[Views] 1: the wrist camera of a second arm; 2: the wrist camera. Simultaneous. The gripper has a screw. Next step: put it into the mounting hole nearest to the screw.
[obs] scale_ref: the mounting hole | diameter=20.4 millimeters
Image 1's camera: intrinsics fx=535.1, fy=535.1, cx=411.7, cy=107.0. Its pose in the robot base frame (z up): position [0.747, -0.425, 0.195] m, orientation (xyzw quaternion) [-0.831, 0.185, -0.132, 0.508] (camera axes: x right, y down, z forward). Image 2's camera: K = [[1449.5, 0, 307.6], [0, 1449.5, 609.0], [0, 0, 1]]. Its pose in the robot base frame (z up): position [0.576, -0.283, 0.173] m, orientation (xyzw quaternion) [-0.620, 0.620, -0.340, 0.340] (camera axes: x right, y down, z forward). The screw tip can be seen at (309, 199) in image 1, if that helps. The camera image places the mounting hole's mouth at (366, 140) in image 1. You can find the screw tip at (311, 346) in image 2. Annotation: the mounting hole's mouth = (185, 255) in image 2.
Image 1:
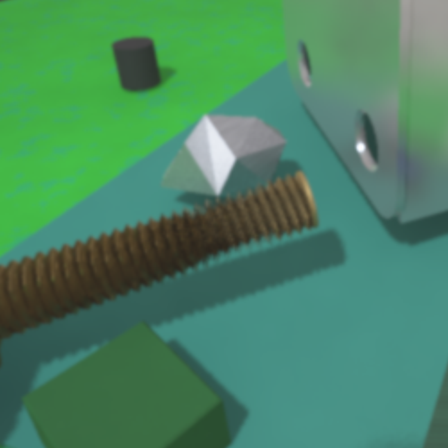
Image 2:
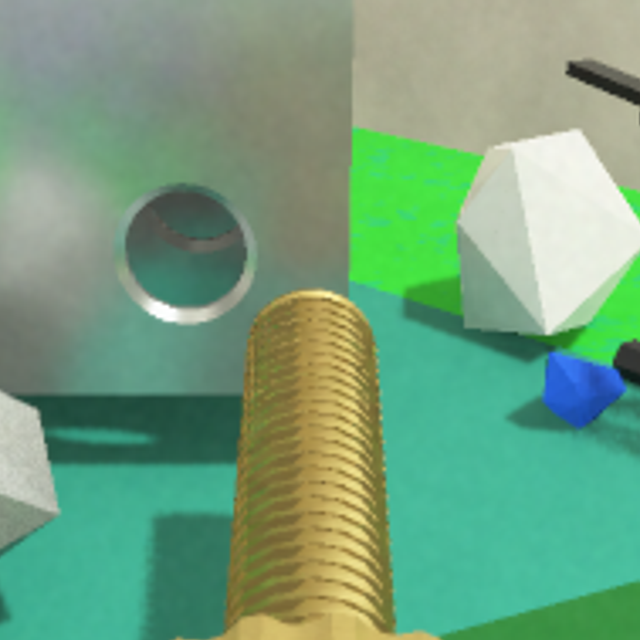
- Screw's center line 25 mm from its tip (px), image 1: (231, 225)
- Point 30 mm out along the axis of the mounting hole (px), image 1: (286, 157)
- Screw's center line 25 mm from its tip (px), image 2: (310, 432)
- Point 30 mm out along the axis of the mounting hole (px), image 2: (170, 322)
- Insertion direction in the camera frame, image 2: [0.00, -0.54, 0.84]
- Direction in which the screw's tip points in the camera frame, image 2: [0.00, -0.62, 0.78]
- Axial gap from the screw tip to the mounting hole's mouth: 28.1 mm
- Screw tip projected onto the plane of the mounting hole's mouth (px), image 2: (310, 281)
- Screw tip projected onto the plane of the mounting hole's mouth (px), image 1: (388, 179)
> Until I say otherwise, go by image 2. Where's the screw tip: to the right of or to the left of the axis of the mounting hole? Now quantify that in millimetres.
21.3 mm right
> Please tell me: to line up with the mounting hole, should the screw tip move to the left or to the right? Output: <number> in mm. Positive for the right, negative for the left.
-21.3
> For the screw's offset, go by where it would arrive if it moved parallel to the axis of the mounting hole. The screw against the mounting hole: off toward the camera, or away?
away
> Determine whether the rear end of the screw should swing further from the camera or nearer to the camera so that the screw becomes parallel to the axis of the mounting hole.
Nearer
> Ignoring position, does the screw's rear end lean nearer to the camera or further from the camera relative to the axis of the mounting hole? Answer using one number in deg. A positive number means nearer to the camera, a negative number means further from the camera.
-6
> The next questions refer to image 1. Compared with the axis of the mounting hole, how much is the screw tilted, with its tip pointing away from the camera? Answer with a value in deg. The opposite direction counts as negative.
-3
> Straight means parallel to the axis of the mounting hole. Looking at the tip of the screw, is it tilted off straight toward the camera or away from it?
Toward
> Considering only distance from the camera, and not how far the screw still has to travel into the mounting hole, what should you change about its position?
Move it farther from the camera
